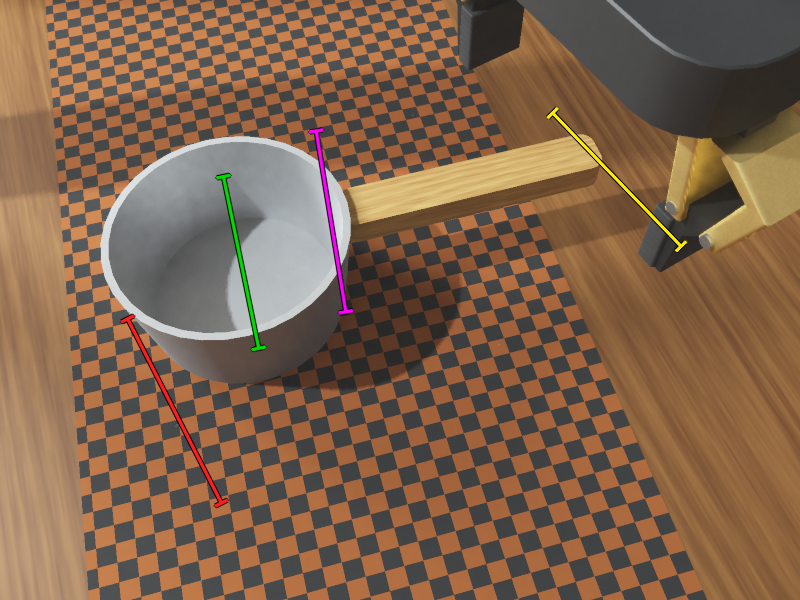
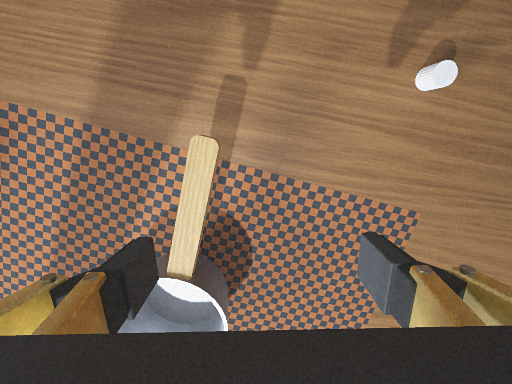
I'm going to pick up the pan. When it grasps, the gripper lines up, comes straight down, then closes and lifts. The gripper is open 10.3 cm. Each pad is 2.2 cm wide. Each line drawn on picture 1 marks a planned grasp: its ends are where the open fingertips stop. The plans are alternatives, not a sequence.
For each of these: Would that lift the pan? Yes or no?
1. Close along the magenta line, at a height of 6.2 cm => No
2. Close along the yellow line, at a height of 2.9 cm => No
